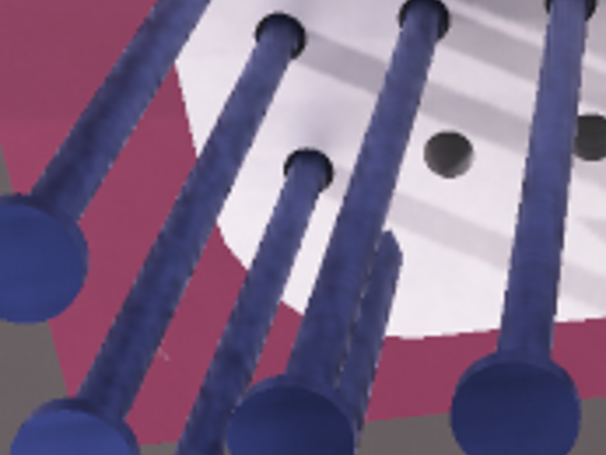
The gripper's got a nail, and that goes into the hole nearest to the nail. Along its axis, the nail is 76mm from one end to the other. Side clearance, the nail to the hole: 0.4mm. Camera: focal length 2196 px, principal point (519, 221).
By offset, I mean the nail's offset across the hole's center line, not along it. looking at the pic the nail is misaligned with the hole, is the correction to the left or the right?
to the right
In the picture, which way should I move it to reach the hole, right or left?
right
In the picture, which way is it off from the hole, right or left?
left
